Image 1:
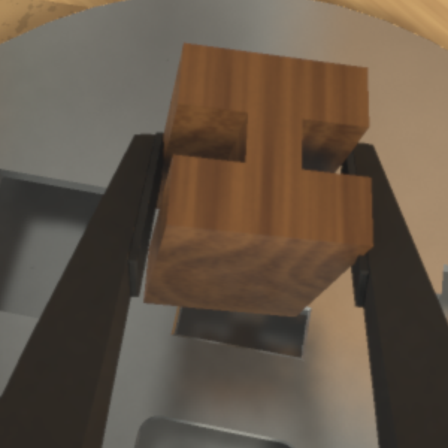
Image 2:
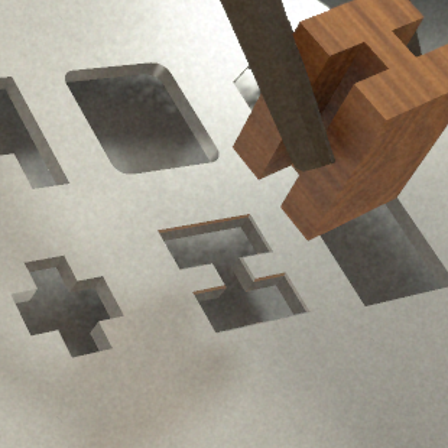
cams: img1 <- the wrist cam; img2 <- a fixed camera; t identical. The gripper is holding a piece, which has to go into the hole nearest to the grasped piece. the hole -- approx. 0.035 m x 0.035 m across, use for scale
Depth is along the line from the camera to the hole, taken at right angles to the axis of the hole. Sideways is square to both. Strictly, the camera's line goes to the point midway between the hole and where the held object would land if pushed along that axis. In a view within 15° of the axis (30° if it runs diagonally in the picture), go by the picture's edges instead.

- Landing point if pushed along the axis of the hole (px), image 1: [226, 288]
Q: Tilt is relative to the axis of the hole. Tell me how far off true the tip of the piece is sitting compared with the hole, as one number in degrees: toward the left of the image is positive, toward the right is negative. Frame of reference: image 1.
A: 10°
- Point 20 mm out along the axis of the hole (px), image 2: [265, 231]
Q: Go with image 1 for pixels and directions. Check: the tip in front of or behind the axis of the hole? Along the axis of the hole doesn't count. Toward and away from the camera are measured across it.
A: In front
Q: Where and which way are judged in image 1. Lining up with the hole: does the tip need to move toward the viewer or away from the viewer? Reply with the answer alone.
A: Away
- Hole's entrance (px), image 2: [233, 271]
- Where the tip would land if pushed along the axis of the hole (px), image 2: [243, 260]
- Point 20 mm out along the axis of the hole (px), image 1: [250, 259]
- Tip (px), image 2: [314, 172]
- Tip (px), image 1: [224, 236]
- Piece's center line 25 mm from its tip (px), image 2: [348, 118]
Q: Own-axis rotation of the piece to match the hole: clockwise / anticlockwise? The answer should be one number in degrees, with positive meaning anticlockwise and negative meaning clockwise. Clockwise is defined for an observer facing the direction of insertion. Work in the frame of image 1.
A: -8
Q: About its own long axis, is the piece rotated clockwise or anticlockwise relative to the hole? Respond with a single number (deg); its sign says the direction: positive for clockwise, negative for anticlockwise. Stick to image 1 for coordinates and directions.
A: -8
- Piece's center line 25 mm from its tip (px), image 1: [244, 198]
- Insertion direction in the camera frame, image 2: [-0.37, 0.66, 0.66]
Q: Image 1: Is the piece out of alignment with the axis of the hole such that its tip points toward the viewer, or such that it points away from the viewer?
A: Away
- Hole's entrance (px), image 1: [249, 282]
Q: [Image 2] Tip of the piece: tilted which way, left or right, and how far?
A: 5° to the right
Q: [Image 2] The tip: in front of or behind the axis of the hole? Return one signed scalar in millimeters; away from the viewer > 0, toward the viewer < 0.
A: 6.4
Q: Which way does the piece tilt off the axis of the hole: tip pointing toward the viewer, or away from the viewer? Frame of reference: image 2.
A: Away
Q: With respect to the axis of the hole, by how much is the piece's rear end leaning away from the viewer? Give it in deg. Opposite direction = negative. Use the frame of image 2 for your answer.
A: -9
